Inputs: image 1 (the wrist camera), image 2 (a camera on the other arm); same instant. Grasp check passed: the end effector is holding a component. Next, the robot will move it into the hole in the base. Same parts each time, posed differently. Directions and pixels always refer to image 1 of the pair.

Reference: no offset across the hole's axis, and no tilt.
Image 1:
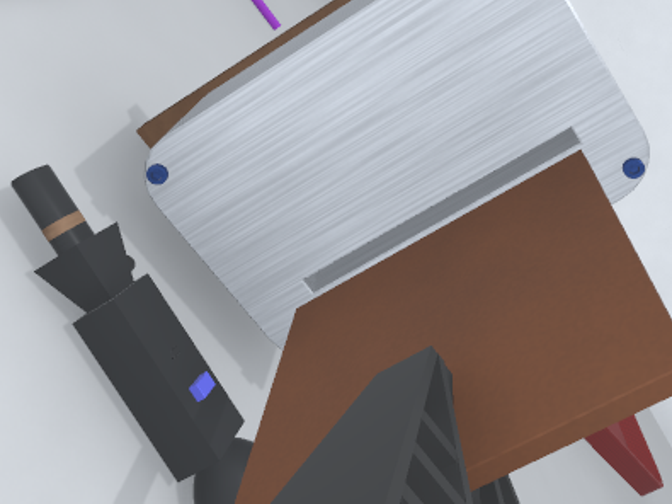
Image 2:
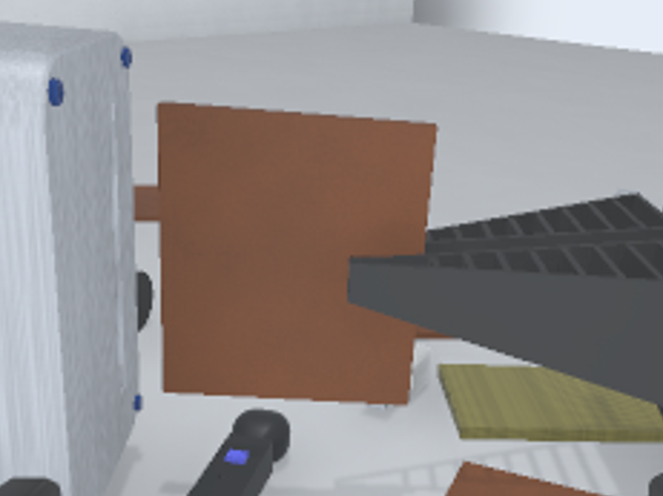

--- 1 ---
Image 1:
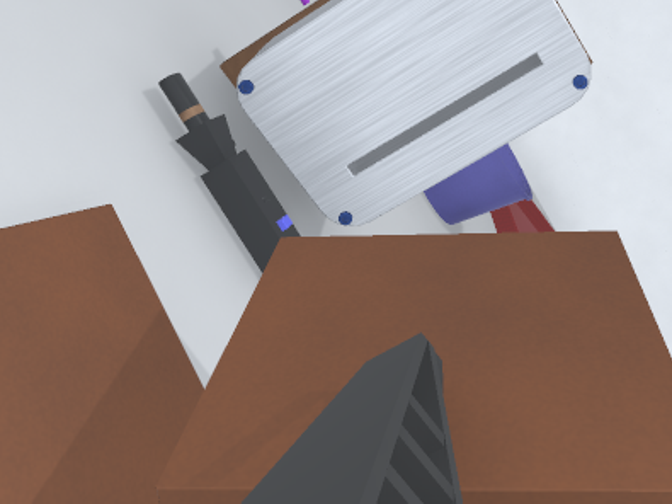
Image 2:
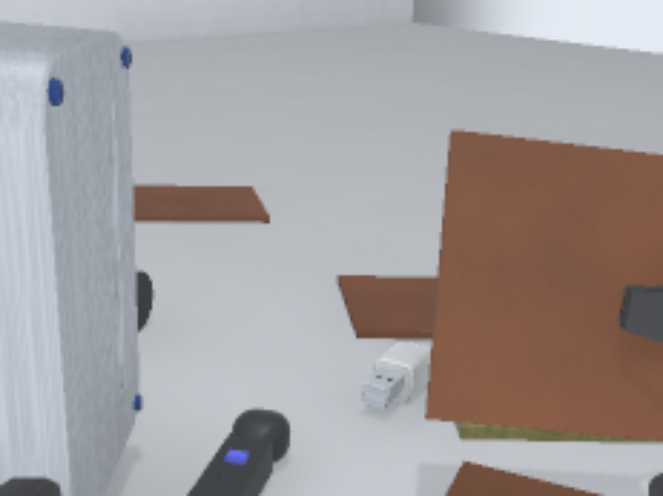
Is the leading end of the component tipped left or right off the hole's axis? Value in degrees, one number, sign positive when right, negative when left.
2
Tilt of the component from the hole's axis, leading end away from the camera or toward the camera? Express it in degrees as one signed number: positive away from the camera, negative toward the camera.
0
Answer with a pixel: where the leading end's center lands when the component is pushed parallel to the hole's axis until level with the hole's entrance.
(442,116)

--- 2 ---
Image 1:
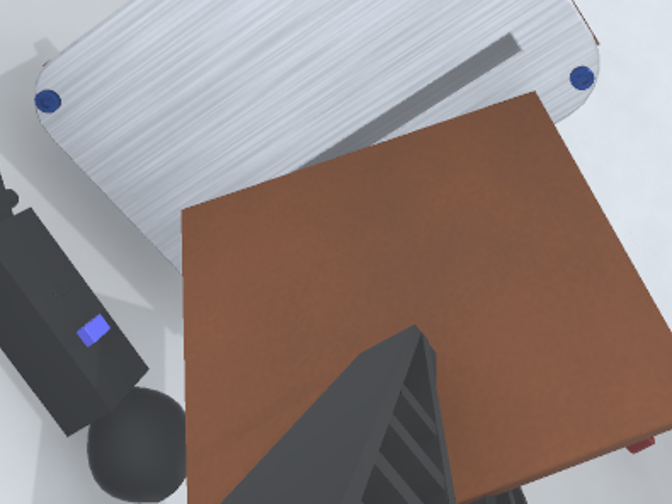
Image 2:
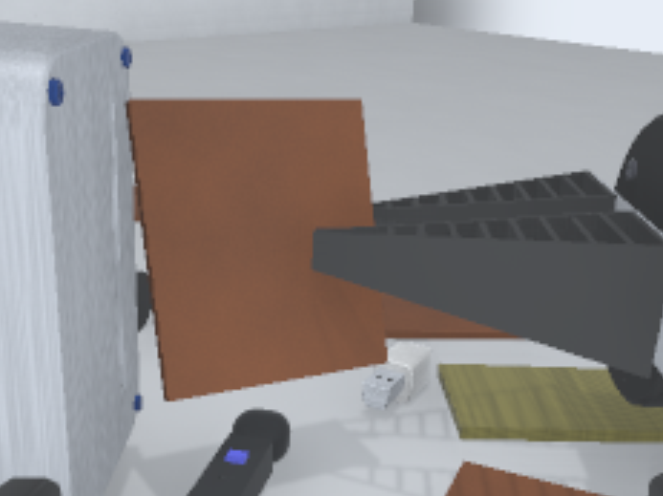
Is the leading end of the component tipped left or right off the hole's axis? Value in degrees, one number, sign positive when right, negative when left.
-20
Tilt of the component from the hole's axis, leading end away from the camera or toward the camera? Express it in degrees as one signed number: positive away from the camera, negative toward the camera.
-20
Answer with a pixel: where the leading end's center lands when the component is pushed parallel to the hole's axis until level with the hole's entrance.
(365,139)

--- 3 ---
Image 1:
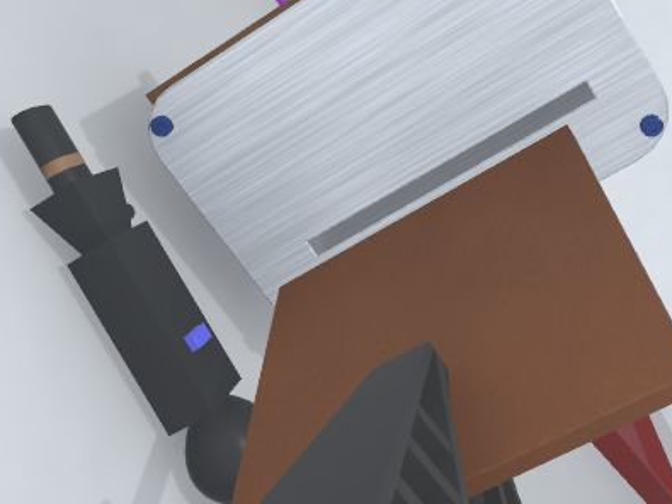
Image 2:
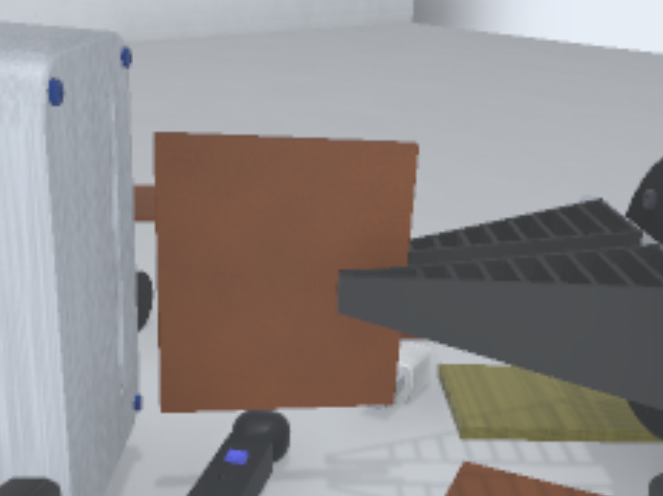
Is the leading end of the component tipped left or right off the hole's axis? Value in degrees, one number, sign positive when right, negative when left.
-6
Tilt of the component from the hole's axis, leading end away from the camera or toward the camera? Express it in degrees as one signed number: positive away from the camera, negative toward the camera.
-8
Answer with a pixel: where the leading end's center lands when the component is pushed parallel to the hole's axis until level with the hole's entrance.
(423,197)

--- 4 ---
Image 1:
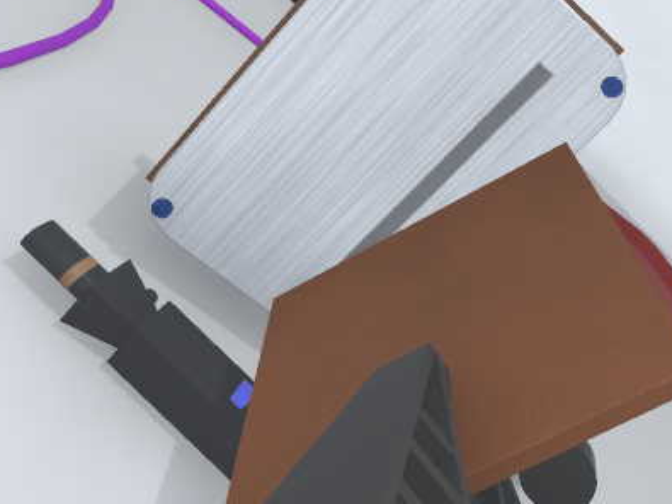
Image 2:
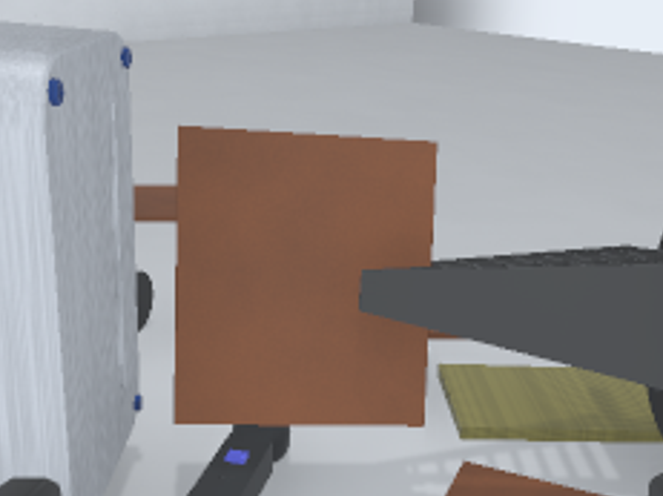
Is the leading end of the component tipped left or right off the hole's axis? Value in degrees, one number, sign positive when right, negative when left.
-4
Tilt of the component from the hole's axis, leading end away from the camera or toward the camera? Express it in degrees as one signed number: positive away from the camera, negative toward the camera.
-3
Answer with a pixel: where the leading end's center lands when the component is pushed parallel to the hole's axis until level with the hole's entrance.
(419,199)
